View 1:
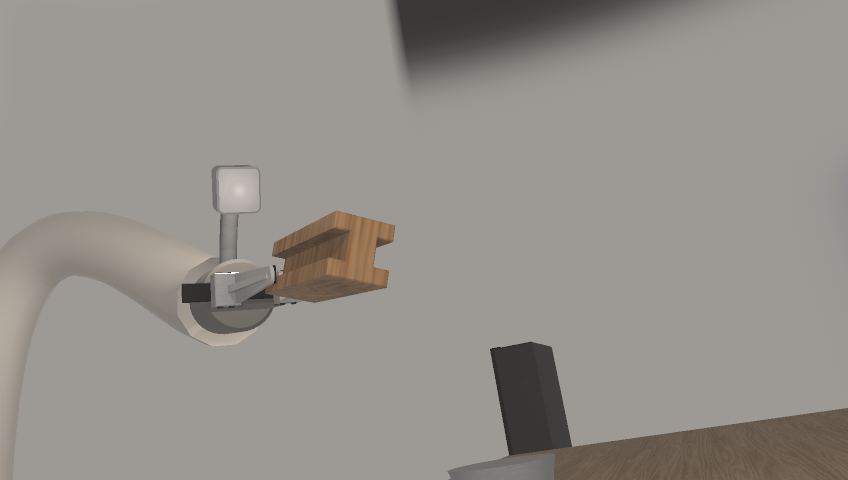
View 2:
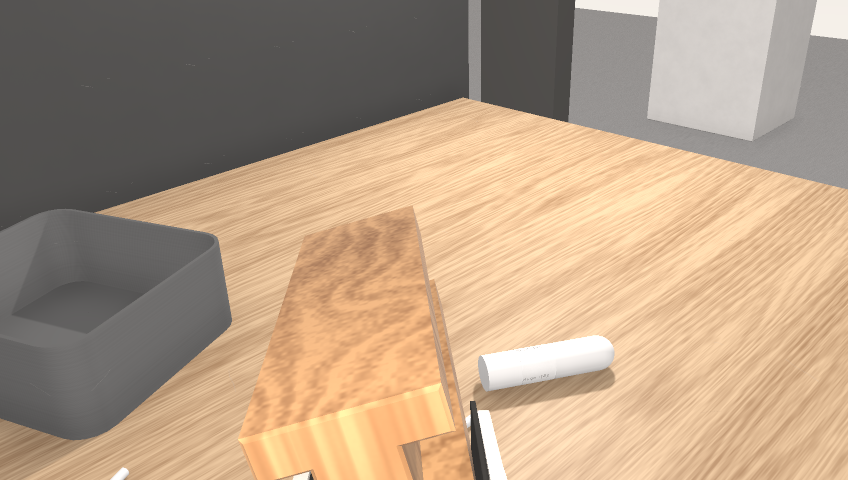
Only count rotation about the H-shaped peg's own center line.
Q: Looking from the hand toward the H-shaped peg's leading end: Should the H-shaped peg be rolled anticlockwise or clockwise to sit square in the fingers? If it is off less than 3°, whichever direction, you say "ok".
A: Clockwise
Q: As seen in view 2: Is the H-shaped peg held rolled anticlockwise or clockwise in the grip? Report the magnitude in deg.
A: Anticlockwise, 13.3°
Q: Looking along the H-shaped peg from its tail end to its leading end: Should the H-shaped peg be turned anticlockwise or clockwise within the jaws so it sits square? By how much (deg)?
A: Clockwise, 13.3°
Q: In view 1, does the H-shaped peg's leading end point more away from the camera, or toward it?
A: Toward
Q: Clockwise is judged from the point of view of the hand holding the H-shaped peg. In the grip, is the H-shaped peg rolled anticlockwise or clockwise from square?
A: Anticlockwise
